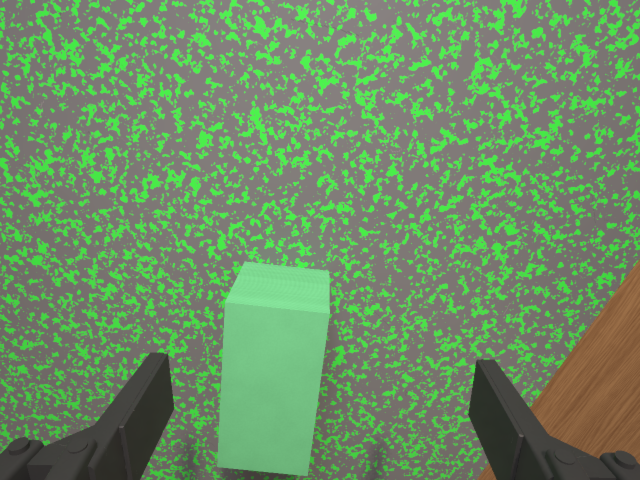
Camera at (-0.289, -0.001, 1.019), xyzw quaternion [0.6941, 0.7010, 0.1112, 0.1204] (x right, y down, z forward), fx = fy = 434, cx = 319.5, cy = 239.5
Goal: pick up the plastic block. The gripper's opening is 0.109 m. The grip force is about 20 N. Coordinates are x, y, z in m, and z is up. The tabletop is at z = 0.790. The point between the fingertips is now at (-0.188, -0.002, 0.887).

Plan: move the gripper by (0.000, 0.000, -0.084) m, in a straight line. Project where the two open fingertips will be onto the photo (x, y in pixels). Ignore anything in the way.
(223, 284) and (422, 287)

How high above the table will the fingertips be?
0.012 m

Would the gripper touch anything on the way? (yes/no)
no
